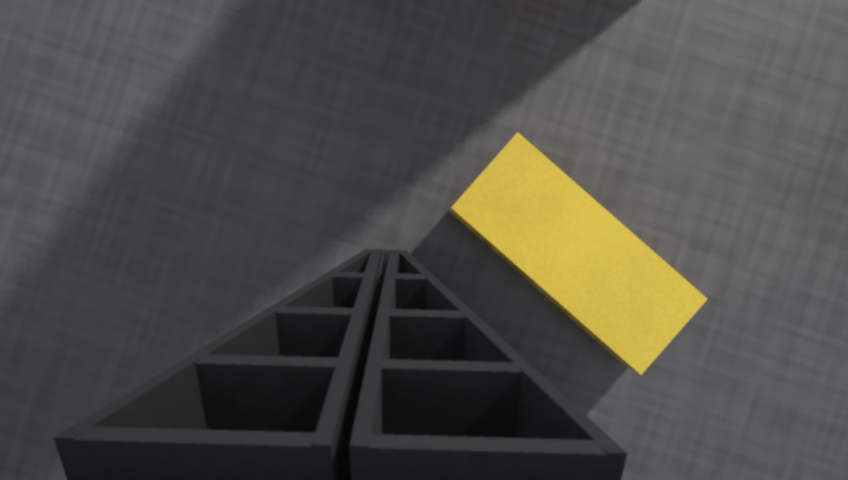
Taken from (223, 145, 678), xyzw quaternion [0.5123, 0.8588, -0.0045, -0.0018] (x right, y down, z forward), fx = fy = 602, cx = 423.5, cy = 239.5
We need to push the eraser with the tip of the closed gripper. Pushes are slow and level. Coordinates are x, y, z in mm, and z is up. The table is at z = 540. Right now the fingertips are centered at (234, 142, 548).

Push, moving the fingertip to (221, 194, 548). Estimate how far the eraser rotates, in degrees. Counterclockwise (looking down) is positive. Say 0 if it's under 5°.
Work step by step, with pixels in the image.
The push goes from (386, 285) to (626, 345).
In the image, it goes mostly right.
The center of mass is at (572, 252).
The push's line passes below the center of mass.
Pushing right, below the center of mass, turns it counterclockwise.
Answer: 17

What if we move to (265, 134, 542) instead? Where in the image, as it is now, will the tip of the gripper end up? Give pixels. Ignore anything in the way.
(291, 386)

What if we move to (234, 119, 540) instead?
(298, 235)

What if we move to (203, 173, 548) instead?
(579, 224)
